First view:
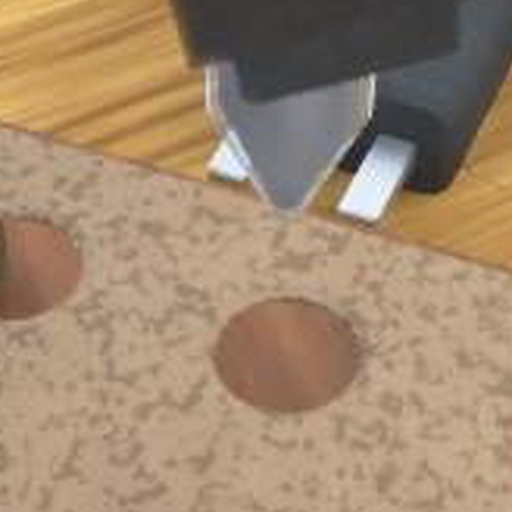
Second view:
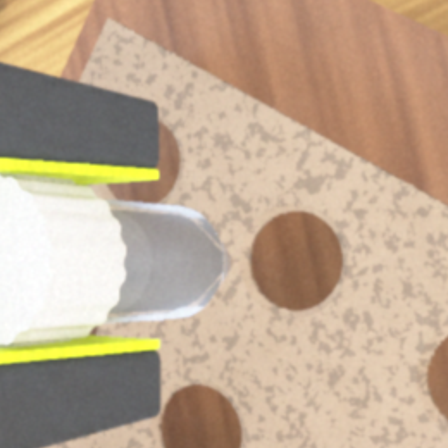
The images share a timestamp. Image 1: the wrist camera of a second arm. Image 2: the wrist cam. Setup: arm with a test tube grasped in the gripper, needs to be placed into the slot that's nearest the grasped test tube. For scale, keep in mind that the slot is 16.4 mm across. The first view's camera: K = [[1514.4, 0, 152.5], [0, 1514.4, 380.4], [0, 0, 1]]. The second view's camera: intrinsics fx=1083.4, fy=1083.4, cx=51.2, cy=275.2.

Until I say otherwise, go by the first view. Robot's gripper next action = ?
It's lined up and straight, so push it straight in.
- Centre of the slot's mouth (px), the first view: (286, 348)
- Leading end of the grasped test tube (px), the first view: (286, 202)
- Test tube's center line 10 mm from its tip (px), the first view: (288, 127)
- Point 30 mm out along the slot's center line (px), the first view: (291, 153)
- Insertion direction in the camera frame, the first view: [0.05, 0.60, 0.80]
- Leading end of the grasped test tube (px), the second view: (220, 262)
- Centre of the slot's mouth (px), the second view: (292, 260)
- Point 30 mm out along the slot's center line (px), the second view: (201, 260)
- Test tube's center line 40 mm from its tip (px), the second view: (57, 260)
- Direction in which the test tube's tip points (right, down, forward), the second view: [0.60, 0.00, 0.80]
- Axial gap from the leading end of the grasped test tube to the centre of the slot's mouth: 24 mm
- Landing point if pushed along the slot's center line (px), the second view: (290, 262)
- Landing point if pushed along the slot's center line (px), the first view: (283, 351)
